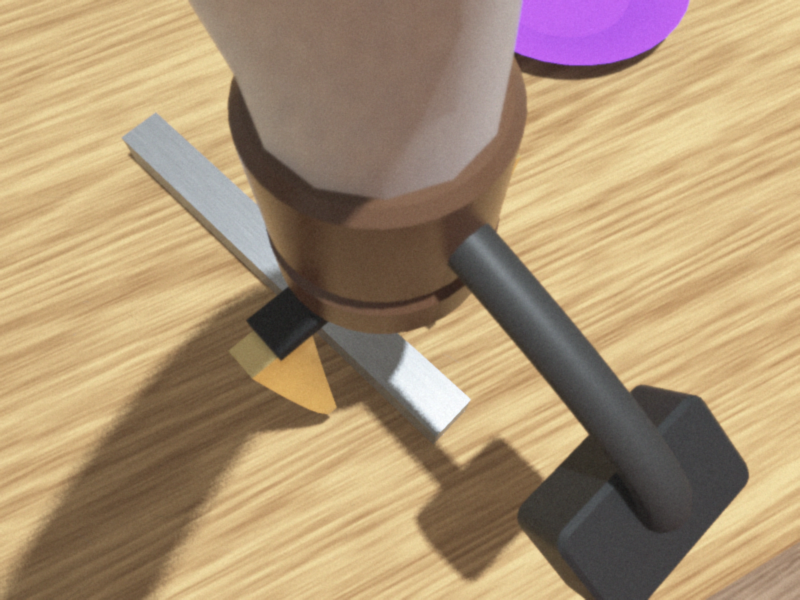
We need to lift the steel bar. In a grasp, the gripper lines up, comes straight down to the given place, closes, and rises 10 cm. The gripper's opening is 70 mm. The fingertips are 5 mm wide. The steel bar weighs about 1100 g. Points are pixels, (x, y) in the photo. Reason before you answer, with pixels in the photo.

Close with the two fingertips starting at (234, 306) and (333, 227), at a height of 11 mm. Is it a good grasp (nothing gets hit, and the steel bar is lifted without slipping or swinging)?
Way in: clear.
The fingers overlap it by 11 mm from their tips.
Width at the pads: 24 mm
Once gripped, the pads press on it head-on.
Weight: about 1100 g
Center of mass: (284, 266), 1 mm horizontally from the middle of where it's gripped
The pads can hold that.
Answer: Yes.
